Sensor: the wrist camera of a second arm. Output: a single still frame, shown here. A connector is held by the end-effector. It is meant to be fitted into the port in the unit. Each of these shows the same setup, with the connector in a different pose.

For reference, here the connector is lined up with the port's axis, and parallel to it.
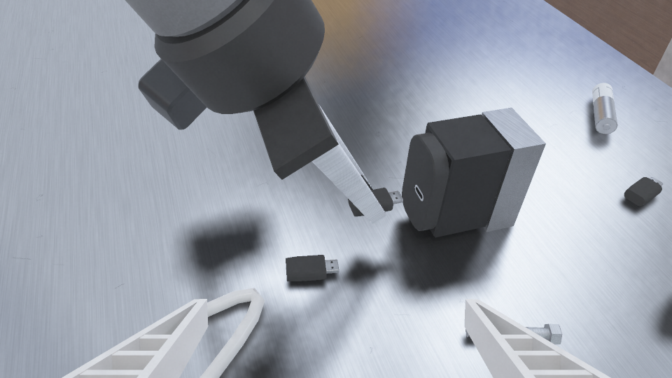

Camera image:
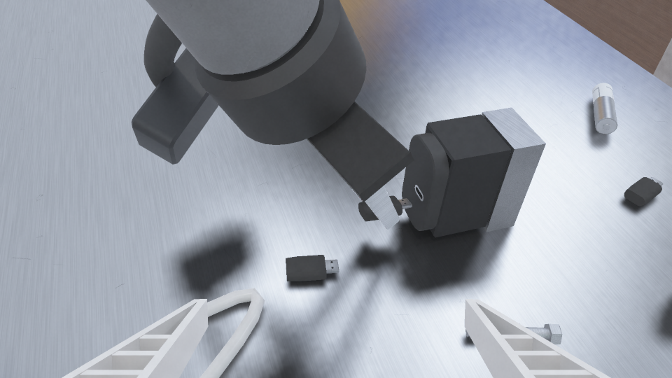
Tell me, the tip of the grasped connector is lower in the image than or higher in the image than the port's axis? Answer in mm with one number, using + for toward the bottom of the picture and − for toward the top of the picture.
+4.3
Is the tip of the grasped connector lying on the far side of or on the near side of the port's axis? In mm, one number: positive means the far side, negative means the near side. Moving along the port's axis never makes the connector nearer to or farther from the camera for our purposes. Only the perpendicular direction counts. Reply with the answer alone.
+7.6
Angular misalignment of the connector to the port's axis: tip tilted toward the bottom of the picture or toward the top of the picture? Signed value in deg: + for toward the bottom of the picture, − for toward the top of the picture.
0.0
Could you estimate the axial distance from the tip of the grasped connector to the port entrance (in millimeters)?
3.6 mm

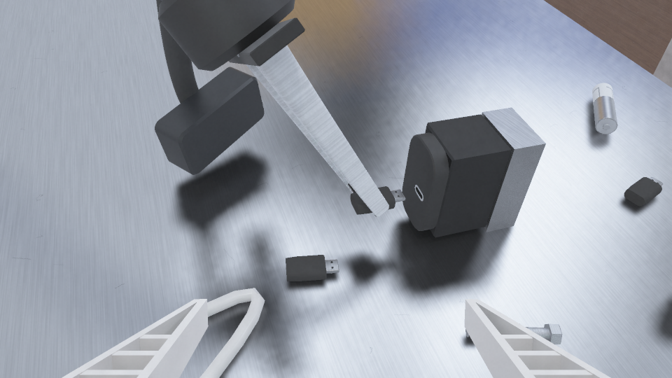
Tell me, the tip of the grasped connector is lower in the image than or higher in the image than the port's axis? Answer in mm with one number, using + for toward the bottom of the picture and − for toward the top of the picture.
-0.7
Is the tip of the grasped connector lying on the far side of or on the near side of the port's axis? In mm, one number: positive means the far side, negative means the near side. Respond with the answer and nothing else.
+1.6
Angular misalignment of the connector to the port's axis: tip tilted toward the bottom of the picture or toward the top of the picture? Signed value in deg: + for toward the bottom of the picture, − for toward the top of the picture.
0.0
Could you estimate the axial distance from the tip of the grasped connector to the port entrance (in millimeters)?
8.9 mm

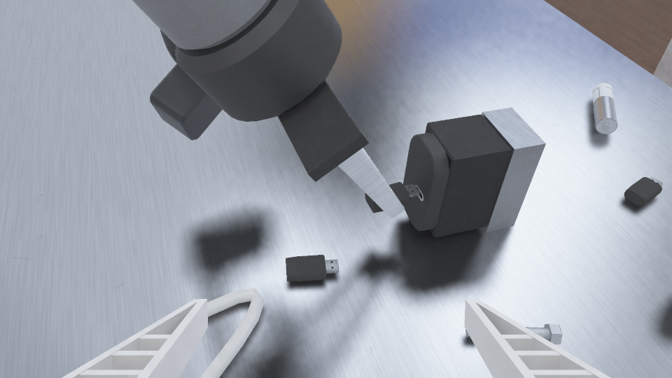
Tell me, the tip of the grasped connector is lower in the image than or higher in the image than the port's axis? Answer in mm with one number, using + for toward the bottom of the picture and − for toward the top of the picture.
-2.1
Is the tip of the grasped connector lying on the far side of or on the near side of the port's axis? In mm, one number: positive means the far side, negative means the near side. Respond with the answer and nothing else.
+1.9
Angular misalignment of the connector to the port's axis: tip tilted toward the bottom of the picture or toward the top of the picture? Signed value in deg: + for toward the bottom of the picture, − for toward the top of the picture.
-4.4
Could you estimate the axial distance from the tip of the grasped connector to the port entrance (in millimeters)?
0.4 mm

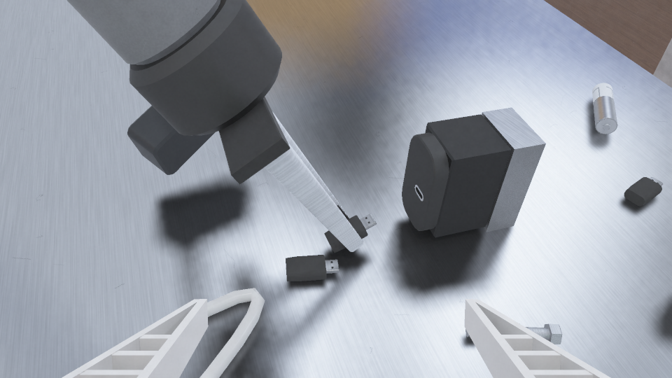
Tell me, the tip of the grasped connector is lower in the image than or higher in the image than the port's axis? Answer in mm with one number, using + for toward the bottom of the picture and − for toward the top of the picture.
+9.0
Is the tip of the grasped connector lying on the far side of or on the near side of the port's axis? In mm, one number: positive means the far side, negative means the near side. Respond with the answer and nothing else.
+9.8
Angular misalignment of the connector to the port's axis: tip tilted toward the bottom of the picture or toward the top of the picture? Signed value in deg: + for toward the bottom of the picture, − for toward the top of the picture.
-17.6
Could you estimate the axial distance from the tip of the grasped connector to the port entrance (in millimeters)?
25.2 mm
